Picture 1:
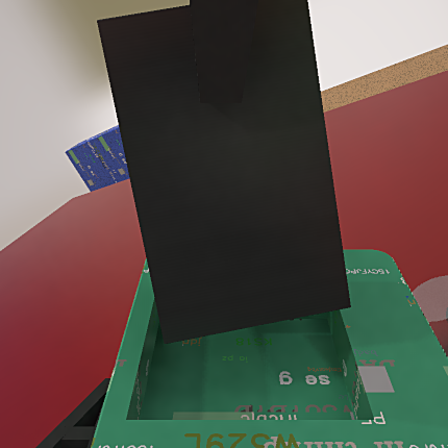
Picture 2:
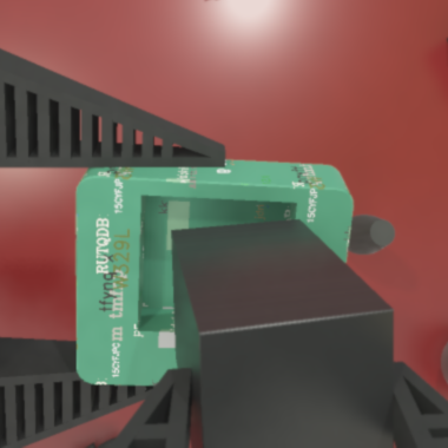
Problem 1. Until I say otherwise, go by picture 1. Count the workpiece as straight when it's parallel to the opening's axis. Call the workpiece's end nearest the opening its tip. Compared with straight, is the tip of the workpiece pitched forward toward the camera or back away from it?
The tip is pitched forward toward the camera.
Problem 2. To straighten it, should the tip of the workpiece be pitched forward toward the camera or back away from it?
The tip should be pitched back away from the camera.
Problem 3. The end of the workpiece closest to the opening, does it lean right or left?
It leans right.
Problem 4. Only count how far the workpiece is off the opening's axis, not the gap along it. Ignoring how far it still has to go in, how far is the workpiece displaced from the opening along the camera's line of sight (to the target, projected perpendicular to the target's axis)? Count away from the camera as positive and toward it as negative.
+6.5 mm
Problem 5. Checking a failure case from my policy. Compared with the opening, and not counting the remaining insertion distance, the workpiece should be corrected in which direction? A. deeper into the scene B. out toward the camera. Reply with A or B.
B
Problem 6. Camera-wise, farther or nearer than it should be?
Farther
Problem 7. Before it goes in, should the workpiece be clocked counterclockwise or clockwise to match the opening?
clockwise
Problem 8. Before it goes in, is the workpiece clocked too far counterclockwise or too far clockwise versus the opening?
counterclockwise
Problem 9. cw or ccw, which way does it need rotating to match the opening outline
cw
